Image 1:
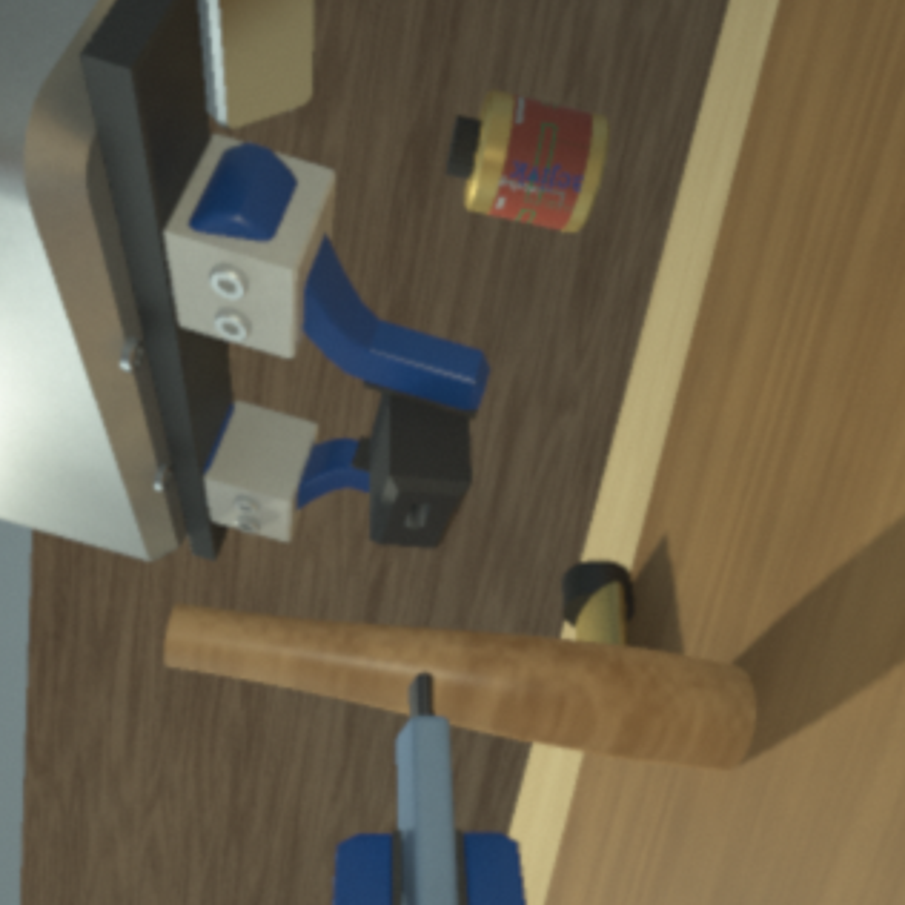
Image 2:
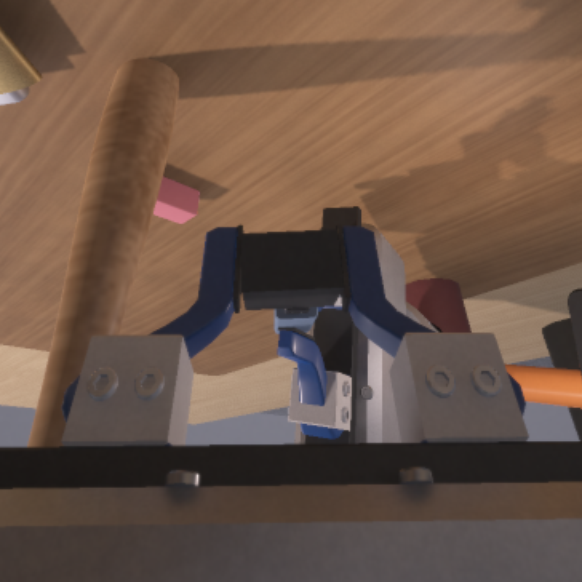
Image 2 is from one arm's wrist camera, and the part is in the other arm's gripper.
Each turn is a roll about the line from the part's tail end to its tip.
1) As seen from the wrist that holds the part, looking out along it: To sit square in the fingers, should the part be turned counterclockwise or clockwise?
counterclockwise

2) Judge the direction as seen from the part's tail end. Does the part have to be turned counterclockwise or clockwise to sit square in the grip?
counterclockwise
